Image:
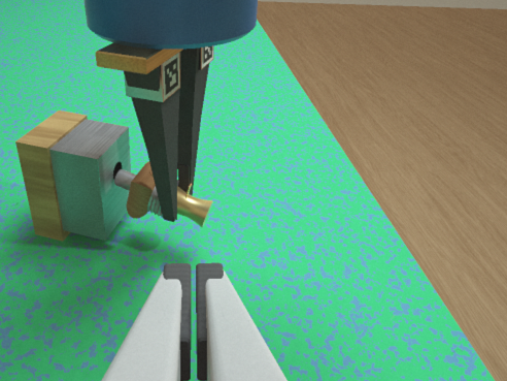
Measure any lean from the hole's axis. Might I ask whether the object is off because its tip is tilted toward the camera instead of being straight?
Yes
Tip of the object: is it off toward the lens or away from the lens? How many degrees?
Toward the lens, 7°
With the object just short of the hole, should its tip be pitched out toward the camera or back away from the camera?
Back away from the camera
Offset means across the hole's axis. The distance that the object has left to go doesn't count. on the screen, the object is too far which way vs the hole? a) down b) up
a
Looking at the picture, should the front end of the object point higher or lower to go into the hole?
lower
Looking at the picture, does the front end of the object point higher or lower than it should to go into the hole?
higher
